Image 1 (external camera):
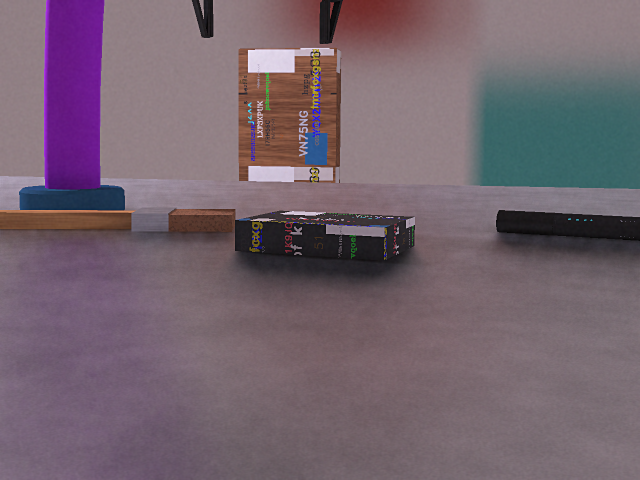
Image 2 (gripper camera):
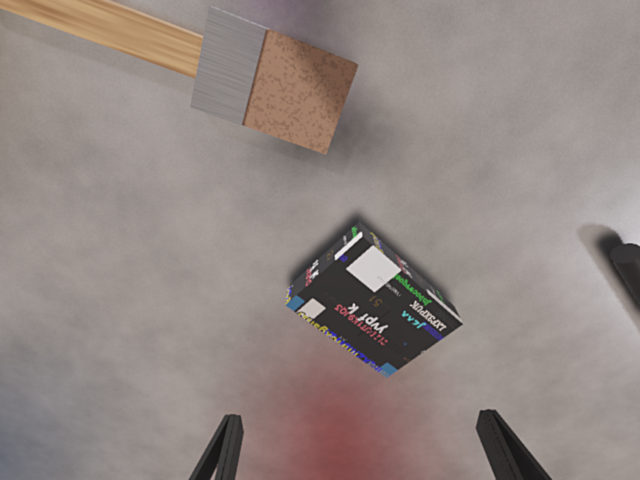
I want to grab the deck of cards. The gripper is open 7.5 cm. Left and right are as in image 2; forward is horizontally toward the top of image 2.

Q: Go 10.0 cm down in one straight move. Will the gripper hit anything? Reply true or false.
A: false
